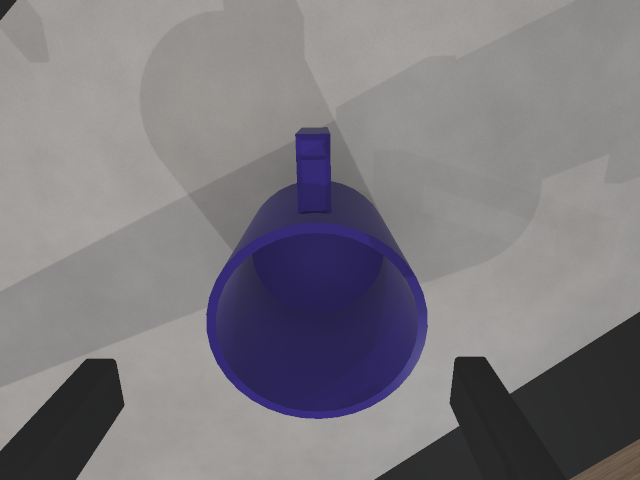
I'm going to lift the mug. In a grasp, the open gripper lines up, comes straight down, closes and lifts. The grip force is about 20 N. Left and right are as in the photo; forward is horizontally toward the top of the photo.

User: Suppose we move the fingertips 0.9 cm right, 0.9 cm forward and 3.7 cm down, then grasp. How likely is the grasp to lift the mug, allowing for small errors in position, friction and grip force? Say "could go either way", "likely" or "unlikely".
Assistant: likely

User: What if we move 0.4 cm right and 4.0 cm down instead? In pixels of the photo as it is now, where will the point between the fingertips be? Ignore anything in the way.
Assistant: (304, 313)

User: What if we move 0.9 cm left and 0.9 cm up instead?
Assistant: (250, 400)

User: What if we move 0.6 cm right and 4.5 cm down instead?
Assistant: (309, 306)

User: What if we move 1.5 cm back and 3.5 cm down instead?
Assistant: (294, 354)
